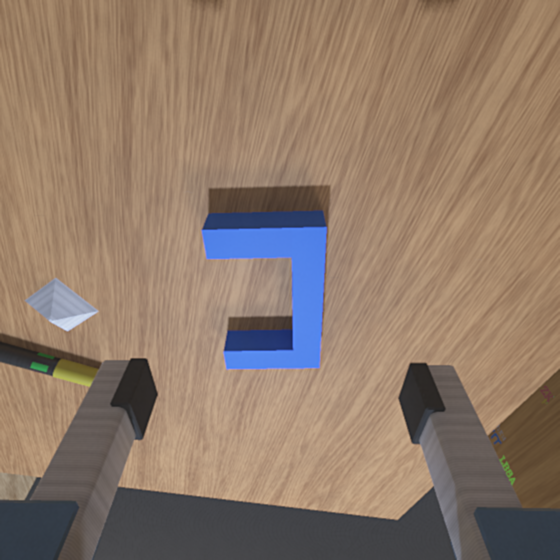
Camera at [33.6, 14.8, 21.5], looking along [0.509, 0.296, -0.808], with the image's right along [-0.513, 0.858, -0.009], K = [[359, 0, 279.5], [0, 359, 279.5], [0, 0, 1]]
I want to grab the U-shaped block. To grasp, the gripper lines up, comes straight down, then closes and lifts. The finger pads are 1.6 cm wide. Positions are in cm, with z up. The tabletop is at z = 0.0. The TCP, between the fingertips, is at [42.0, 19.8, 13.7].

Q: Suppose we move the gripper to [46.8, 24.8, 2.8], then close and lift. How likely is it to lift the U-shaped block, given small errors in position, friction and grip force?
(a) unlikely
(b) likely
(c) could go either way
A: a

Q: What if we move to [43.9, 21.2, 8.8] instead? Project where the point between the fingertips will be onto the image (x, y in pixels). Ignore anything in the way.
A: [286, 328]

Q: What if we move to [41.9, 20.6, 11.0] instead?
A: [297, 330]

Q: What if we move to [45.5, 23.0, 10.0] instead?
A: [299, 379]

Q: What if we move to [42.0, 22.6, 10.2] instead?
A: [335, 336]
